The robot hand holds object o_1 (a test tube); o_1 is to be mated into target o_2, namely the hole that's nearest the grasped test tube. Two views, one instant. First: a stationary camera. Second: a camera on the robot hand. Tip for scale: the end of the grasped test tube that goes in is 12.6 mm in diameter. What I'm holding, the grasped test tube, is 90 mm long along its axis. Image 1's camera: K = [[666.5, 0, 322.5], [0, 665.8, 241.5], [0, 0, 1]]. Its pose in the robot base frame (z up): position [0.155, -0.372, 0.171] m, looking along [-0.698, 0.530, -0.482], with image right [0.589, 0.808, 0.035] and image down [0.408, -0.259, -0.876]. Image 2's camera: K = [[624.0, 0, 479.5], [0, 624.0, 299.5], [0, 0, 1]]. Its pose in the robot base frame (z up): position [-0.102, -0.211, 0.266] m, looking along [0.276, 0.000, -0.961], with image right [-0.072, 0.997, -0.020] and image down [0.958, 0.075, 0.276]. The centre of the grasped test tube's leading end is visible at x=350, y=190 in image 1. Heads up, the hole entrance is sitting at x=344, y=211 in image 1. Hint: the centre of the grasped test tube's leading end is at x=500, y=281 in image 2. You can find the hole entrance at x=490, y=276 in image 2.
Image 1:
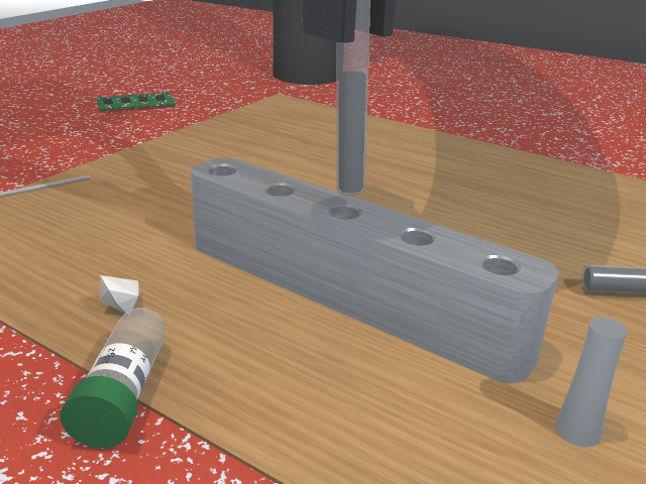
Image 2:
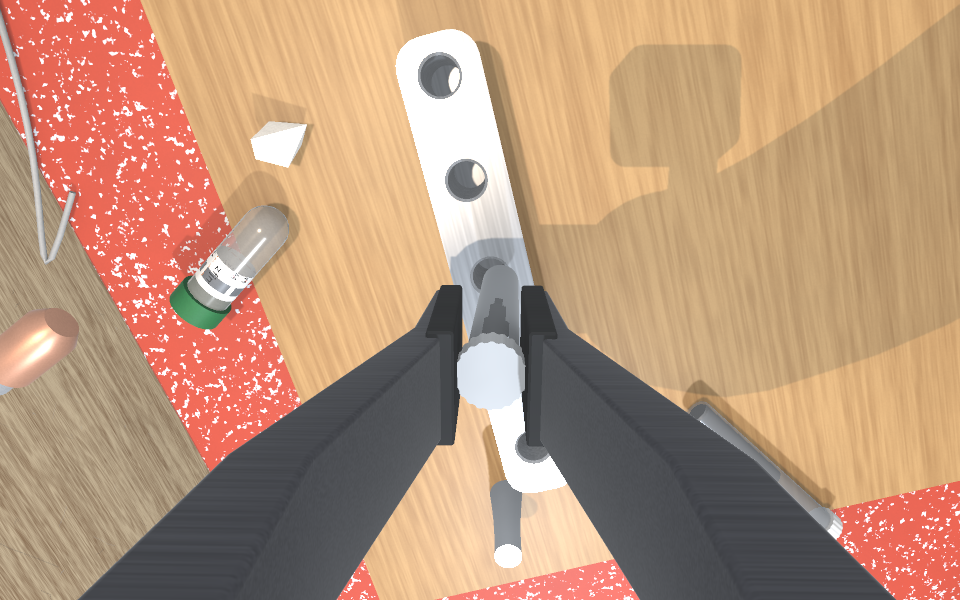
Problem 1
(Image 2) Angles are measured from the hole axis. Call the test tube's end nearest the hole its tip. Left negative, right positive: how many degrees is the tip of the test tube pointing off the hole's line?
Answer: 2°

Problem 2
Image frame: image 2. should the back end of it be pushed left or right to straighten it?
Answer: right

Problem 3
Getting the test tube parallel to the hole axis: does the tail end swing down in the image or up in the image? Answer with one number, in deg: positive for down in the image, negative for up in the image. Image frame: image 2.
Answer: 1

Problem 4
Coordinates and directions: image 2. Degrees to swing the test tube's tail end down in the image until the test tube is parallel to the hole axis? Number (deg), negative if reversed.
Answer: 1
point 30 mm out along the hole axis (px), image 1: x=347, y=146
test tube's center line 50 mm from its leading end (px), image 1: x=352, y=74
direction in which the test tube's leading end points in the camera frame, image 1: [0.01, 0.87, 0.49]
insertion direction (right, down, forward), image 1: [-0.04, 0.88, 0.48]
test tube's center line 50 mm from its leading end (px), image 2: x=496, y=322
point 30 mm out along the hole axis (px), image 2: x=490, y=298
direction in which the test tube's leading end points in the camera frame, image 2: [0.06, -0.25, 0.97]
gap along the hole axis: 9 mm
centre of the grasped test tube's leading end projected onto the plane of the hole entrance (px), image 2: x=500, y=275
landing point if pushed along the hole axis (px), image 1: x=349, y=209
